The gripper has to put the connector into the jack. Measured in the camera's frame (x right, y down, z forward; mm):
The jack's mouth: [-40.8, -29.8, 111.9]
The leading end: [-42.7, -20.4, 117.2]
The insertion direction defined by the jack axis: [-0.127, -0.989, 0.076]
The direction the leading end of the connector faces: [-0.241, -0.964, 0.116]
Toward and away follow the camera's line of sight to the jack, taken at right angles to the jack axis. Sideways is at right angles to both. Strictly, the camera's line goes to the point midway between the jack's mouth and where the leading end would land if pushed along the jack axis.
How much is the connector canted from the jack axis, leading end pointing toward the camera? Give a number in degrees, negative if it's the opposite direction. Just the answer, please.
-4
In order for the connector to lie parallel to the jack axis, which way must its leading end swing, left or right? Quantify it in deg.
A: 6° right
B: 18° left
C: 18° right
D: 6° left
A
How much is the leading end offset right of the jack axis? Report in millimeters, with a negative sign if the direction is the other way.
-1
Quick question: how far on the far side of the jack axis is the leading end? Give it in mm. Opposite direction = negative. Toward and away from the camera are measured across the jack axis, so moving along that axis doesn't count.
7
